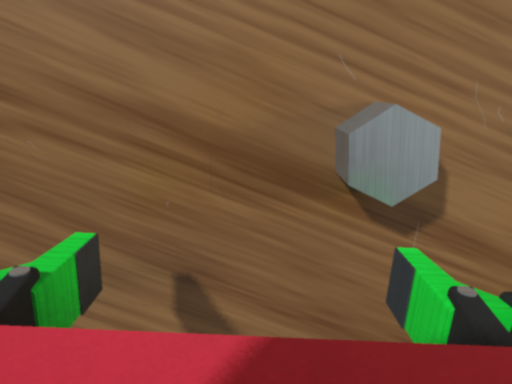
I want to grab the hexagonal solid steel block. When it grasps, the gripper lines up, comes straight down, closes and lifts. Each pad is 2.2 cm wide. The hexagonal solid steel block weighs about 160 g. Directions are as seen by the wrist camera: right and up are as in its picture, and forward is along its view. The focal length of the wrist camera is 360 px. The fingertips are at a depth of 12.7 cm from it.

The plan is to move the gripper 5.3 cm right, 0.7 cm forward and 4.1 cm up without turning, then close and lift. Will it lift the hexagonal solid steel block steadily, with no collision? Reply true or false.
true

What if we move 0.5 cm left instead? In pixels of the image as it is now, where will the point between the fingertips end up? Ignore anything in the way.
(230, 268)

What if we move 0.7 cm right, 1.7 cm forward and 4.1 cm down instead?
(263, 361)
